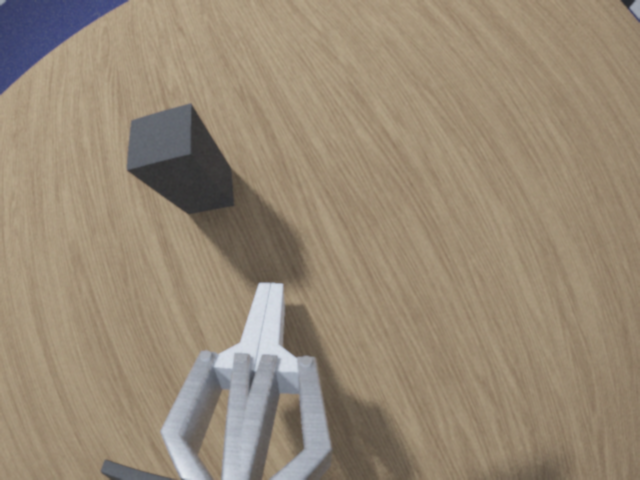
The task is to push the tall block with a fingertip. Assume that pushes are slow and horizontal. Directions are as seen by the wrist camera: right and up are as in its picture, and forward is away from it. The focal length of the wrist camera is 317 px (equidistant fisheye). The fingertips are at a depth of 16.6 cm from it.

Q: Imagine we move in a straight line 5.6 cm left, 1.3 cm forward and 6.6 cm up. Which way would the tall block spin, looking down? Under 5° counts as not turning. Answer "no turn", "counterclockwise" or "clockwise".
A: clockwise

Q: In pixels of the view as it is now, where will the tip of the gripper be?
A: (186, 179)

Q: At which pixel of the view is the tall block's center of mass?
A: (188, 168)

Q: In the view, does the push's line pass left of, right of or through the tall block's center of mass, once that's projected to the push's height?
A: Left of it

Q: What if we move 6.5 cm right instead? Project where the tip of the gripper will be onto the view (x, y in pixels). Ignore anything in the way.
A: (393, 295)
